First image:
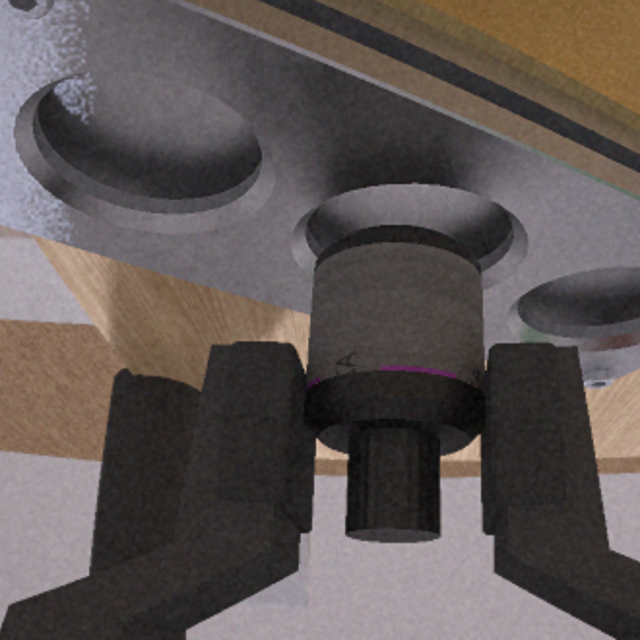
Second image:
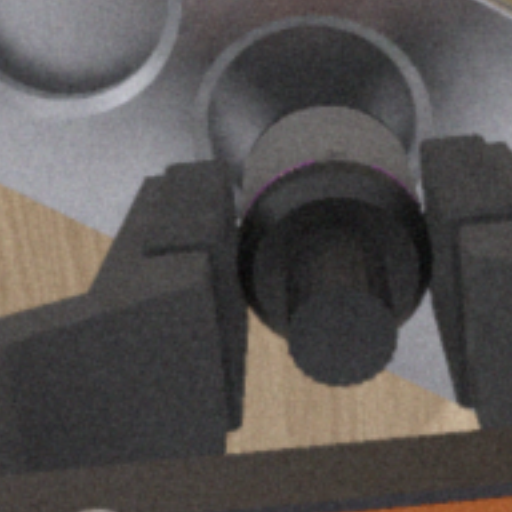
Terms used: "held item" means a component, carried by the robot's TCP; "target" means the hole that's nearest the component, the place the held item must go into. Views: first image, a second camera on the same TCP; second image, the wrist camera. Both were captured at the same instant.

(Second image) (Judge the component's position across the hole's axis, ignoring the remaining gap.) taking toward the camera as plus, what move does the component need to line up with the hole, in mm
+5 mm

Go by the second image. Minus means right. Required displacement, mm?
2 mm

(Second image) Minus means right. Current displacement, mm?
-2 mm

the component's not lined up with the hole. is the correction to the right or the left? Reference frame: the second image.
to the left
